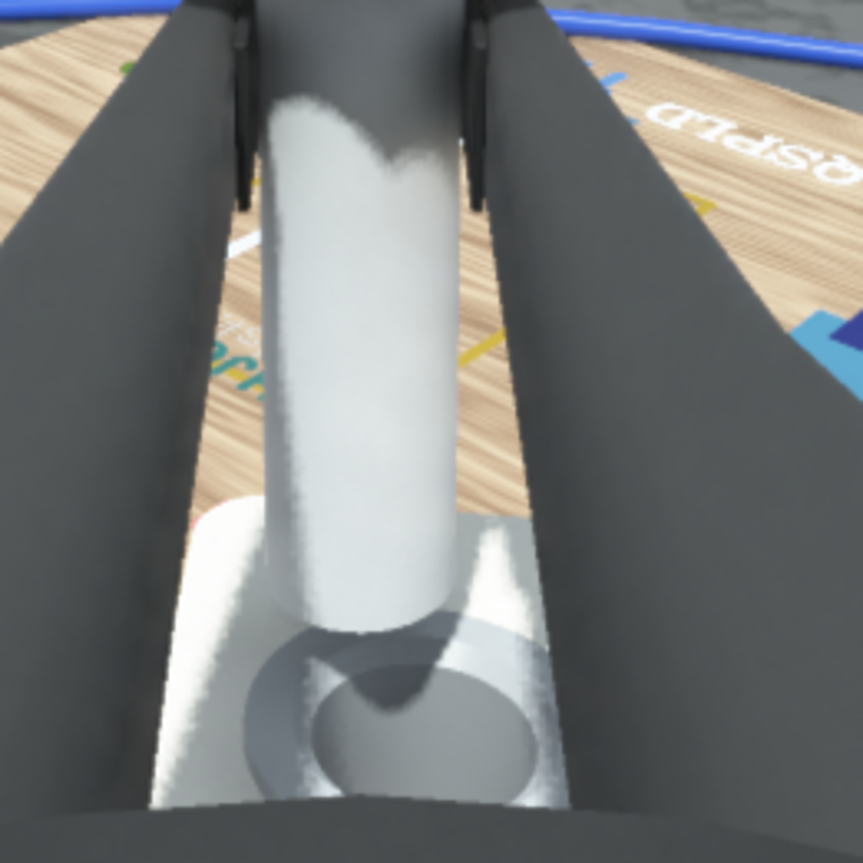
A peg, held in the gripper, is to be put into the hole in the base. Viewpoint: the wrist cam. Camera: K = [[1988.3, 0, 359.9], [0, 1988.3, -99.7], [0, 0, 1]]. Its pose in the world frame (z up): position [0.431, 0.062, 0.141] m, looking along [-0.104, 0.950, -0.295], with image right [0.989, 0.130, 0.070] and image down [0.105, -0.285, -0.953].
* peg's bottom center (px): (360, 571)
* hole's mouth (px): (425, 723)
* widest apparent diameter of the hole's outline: 229 px
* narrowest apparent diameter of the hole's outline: 156 px
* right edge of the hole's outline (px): (539, 735)
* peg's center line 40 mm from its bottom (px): (360, 104)
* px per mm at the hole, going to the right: 13.4
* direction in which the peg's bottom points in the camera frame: [0.00, 0.96, 0.29]
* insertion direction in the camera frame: [-0.07, 0.95, 0.30]
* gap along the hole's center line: 0.53 cm
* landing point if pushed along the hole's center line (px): (355, 628)
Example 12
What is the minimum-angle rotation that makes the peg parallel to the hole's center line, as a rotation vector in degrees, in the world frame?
[0, 4, 0]
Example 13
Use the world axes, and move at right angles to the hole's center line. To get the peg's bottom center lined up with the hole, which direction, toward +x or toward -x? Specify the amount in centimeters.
+x, 0.66 cm
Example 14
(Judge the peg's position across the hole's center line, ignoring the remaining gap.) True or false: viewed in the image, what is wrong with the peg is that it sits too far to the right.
False
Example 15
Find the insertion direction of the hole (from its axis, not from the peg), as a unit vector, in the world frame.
[0.00, 0.00, -1.00]
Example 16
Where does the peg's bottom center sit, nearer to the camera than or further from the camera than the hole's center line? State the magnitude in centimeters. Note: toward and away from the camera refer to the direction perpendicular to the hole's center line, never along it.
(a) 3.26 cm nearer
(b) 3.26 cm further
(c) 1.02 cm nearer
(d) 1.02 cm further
d
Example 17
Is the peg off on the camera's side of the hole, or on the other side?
the other side
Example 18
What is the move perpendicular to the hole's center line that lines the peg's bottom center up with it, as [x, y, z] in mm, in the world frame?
[6.6, -9.8, 0.0]
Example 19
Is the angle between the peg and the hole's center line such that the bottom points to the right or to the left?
right
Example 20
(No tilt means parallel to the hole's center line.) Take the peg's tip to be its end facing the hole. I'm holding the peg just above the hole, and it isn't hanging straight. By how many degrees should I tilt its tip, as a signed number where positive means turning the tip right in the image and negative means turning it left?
-4.0°
